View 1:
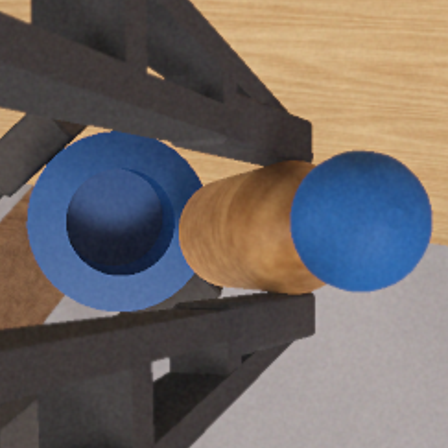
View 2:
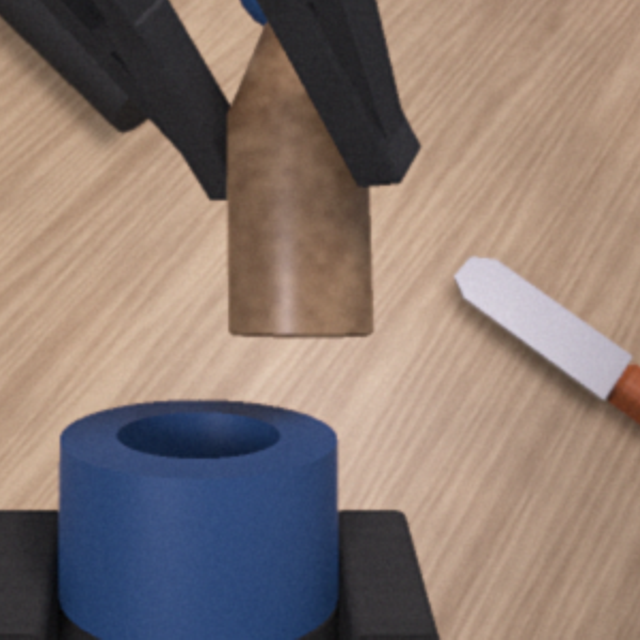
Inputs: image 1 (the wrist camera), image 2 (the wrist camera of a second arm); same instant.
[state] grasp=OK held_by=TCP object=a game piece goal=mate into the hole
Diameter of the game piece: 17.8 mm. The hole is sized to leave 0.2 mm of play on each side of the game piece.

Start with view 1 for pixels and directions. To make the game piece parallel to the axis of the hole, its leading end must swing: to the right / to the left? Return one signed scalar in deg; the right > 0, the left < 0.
6
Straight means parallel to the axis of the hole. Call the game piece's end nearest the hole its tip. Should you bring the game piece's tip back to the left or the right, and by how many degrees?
The right, 6°
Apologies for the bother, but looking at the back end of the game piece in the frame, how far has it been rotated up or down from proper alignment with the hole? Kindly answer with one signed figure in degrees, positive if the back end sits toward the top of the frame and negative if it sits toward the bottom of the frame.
+6°
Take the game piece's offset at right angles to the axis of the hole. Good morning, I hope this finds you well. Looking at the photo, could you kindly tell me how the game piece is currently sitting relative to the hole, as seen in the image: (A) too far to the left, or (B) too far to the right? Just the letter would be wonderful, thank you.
B
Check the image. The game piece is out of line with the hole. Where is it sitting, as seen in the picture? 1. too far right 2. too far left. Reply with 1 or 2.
1
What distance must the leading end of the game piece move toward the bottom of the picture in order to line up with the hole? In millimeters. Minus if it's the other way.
-1.5
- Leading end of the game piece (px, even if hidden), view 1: [230, 233]
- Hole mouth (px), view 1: [121, 222]
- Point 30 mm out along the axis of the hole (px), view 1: [141, 236]
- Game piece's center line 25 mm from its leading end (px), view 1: [288, 227]
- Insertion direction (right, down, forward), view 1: [-0.26, -0.11, 0.96]
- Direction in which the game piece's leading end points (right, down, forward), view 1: [-0.36, 0.00, 0.93]
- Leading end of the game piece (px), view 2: [300, 335]
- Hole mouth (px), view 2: [198, 433]
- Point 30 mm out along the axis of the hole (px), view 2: [198, 163]
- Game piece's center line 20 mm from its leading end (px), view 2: [297, 173]
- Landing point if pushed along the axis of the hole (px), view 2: [300, 407]
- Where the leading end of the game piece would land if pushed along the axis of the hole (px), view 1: [219, 229]
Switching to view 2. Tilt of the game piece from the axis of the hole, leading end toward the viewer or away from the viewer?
Toward
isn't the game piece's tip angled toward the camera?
yes
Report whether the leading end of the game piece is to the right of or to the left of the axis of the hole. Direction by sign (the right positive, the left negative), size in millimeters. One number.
11.9
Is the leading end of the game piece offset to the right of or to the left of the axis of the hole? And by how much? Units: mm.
11.9 mm right
